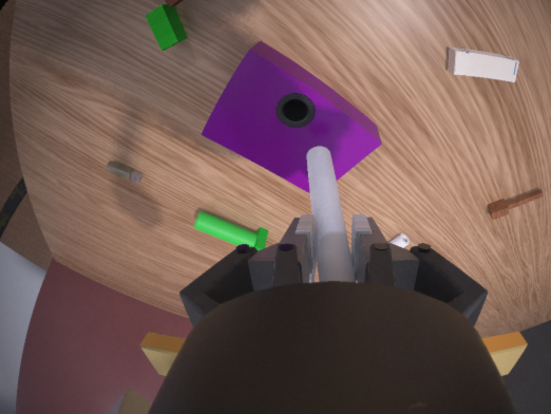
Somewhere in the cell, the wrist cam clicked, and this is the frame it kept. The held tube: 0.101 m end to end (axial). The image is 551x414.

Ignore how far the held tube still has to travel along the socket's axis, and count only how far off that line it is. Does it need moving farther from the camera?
No.
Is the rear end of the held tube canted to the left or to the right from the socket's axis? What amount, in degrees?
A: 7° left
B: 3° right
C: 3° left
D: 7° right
D
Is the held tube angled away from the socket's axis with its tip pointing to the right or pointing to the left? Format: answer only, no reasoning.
Left
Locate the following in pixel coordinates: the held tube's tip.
(318, 156)
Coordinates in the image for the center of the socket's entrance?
(295, 111)
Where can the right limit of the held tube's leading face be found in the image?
(330, 156)
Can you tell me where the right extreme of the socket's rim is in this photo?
(307, 113)
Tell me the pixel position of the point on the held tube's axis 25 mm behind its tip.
(322, 181)
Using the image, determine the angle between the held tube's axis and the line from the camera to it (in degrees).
36
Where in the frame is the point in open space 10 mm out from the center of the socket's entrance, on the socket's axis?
(293, 118)
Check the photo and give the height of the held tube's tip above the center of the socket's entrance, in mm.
16.2
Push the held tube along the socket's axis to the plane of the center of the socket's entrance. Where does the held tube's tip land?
(319, 142)
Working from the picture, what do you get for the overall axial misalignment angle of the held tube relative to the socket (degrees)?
7
